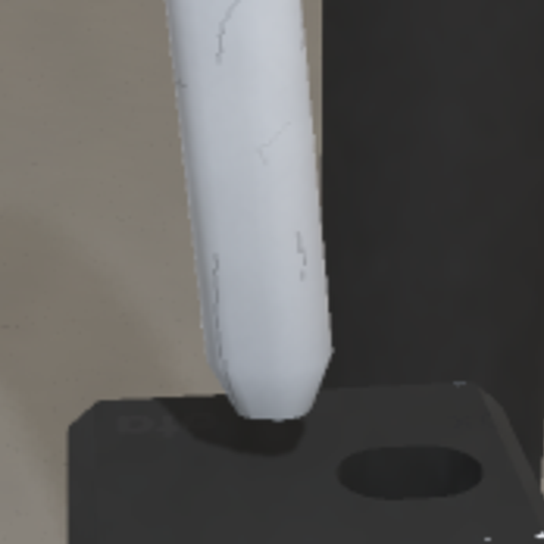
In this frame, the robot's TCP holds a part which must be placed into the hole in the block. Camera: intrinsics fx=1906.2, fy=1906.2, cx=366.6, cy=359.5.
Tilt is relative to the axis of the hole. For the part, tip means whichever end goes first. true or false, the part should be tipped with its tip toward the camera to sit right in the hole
false
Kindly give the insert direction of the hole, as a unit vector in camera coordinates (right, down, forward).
[-0.01, 0.91, 0.41]
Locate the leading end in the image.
[274, 408]
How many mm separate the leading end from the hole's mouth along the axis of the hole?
3.9 mm
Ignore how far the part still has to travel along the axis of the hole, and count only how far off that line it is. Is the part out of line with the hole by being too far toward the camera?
No
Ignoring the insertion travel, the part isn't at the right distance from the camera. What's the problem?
It's too far from the camera.
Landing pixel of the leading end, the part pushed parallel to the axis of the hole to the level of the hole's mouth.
[274, 458]
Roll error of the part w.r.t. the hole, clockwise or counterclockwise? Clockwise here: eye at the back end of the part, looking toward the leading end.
Clockwise
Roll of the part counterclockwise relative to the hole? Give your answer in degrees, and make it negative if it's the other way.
-25
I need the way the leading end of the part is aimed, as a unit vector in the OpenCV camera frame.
[0.07, 0.93, 0.37]
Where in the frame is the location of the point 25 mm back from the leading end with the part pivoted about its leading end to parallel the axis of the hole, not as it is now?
[270, 55]
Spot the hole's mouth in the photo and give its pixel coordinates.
[409, 471]
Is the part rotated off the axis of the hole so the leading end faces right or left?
Right
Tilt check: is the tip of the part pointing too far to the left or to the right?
right
